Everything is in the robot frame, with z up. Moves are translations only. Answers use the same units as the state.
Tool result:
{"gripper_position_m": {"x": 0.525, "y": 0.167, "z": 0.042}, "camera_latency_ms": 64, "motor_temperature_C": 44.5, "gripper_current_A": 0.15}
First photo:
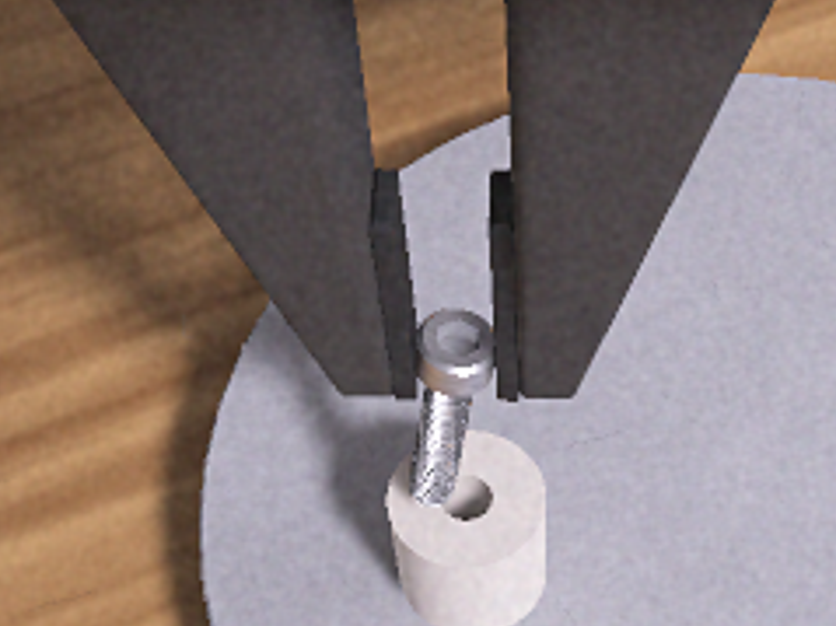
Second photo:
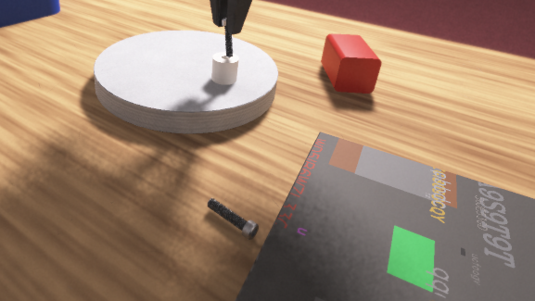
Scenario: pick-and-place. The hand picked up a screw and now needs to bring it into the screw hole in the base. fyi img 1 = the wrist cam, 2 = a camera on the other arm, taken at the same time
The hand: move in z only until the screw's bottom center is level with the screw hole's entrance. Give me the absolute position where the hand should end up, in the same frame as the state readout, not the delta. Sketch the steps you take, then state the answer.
Now at {"x": 0.525, "y": 0.167, "z": 0.042}
Move by {"x": 0.000, "y": 0.000, "z": -0.002}
x: 0.525 + 0.000 = 0.525
y: 0.167 + 0.000 = 0.167
z: 0.042 - 0.002 = 0.040
Answer: {"x": 0.525, "y": 0.167, "z": 0.040}
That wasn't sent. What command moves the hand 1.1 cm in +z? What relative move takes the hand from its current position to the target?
{"x": 0.000, "y": 0.000, "z": 0.011}
